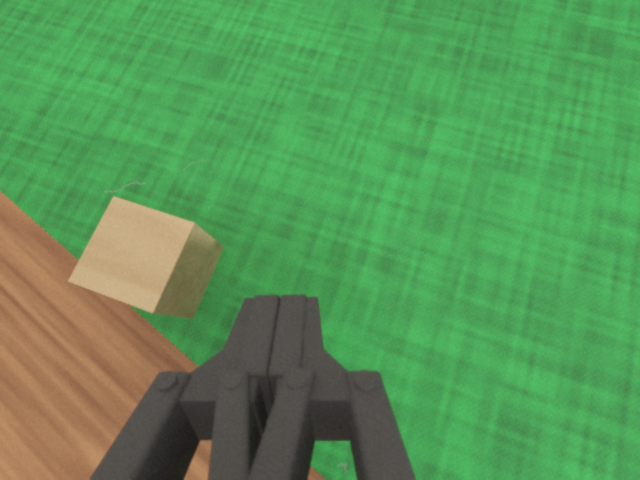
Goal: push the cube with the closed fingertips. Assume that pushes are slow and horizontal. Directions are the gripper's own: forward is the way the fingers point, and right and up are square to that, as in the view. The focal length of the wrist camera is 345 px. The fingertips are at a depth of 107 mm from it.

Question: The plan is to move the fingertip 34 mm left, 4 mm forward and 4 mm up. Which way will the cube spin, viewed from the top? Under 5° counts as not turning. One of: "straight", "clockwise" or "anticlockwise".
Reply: clockwise
